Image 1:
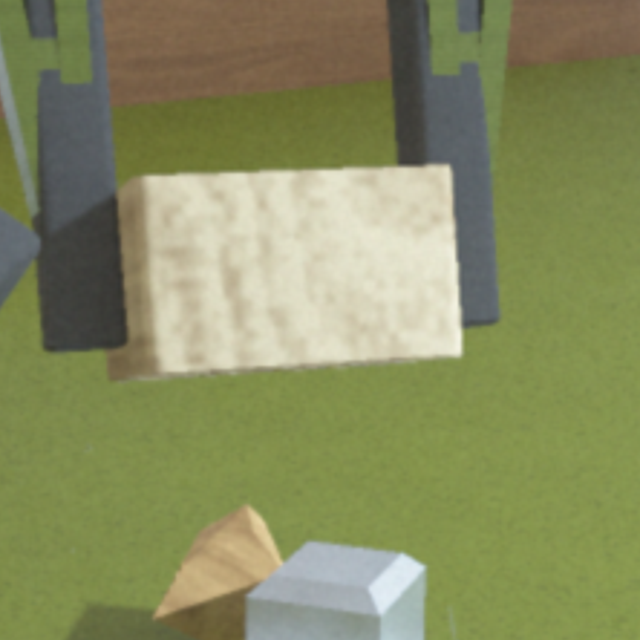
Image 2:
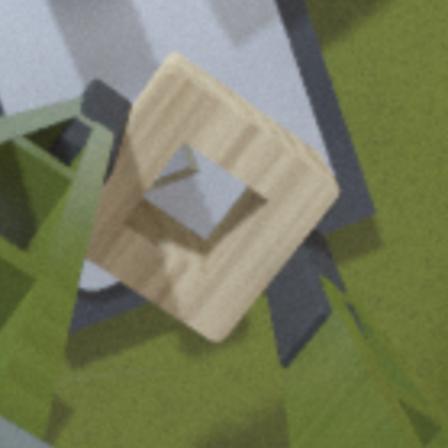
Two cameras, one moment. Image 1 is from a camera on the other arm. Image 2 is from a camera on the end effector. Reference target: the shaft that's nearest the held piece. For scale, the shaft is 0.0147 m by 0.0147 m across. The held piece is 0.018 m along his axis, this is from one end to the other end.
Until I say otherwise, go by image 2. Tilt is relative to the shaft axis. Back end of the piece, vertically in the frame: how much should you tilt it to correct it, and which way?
13.0°, up
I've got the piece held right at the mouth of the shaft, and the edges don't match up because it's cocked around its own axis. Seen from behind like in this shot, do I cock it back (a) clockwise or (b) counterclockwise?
a
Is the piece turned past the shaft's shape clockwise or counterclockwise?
counterclockwise
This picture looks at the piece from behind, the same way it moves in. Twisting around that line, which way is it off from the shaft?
Counterclockwise.
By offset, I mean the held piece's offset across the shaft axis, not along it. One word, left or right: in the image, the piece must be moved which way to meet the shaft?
left
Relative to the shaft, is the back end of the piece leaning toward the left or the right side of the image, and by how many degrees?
Toward the left side, 8.7 degrees
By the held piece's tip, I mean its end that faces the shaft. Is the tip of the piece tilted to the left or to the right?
The tip is tilted to the right.
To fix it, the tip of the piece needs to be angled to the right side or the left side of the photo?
It needs to be angled to the left side.
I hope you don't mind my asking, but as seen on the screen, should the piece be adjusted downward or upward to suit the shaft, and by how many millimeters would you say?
Upward, 4.3 mm
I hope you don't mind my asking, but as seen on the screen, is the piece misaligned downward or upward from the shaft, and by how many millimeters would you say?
Downward, 4.3 mm
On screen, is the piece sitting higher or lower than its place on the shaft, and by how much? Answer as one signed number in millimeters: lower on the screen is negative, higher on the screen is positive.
-4.3 mm
